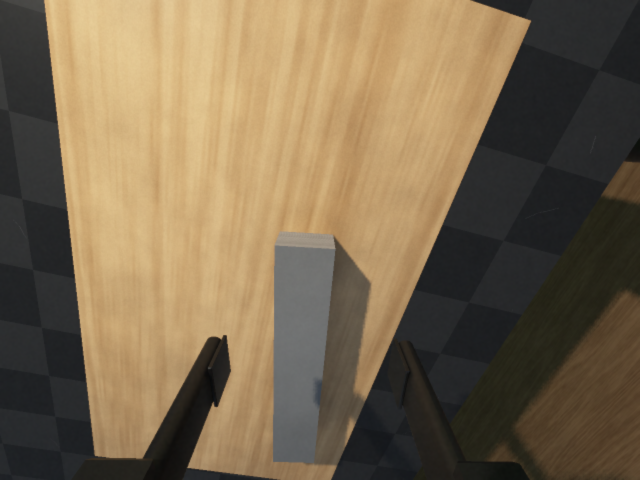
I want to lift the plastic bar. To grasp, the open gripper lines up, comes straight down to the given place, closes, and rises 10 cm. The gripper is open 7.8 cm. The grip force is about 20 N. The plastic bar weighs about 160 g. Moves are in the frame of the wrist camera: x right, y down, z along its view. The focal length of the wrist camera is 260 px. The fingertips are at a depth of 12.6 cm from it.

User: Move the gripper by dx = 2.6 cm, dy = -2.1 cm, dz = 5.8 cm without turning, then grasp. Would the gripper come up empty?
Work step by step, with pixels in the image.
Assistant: Open fingertips: [295, 287] and [404, 289]
Their height above the table: 0.6 cm
Way in: a finger hits the plastic bar at [292, 316].
Answer: Yes
